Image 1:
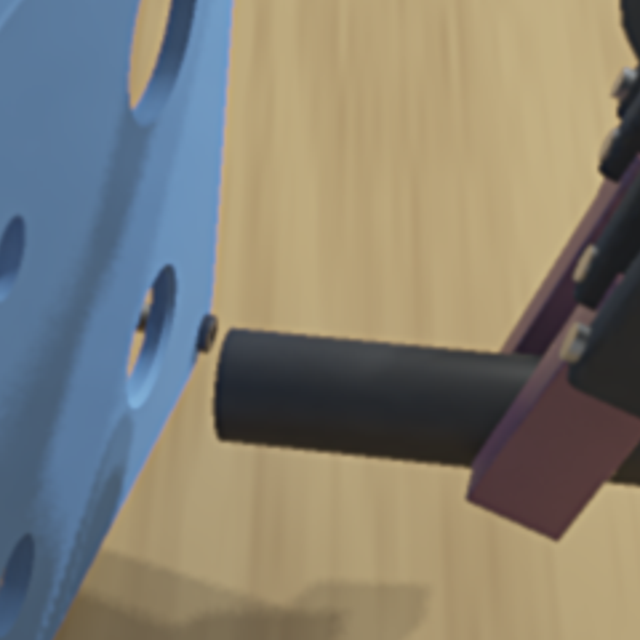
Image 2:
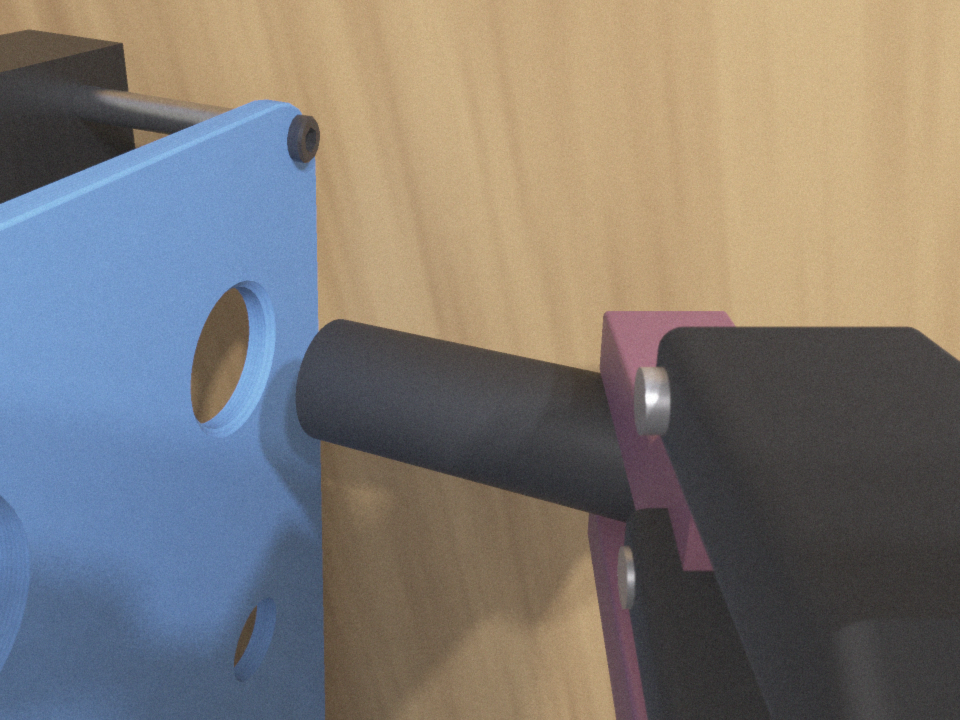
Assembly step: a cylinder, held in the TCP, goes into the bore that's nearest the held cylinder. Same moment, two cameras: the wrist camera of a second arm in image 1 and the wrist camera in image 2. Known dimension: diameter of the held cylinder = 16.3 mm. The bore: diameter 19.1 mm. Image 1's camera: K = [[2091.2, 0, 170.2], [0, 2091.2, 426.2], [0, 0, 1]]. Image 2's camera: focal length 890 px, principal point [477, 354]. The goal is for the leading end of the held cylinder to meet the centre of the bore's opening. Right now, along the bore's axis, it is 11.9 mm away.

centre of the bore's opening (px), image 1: [152, 336]
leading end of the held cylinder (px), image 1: [226, 384]
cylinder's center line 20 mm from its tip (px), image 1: [366, 398]
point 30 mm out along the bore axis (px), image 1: [356, 388]
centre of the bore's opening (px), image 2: [236, 359]
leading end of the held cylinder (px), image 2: [331, 379]
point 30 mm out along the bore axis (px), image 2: [452, 409]
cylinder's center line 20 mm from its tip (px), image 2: [467, 411]
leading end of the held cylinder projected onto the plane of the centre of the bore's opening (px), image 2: [251, 360]
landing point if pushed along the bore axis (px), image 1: [147, 364]
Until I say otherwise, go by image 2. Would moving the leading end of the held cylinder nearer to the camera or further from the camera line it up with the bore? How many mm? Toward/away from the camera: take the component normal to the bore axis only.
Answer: 4.1 mm nearer
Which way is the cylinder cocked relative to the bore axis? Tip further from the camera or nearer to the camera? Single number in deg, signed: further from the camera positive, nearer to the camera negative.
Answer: 9
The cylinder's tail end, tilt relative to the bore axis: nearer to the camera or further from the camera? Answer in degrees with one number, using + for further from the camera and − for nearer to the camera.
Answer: -9
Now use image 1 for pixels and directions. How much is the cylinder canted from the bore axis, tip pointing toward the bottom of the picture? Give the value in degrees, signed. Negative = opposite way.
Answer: 8
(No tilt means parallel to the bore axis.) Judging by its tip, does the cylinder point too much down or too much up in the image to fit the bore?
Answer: down
